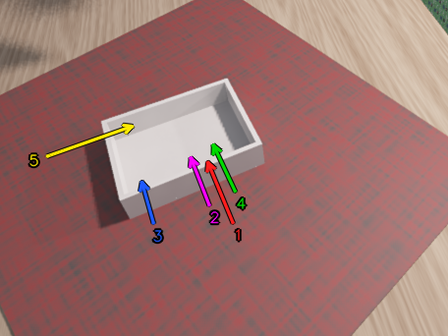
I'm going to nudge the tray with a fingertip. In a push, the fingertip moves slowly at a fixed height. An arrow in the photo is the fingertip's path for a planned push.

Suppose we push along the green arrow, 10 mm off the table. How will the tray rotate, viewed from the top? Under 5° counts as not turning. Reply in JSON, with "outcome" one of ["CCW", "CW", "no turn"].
{"outcome": "CCW"}
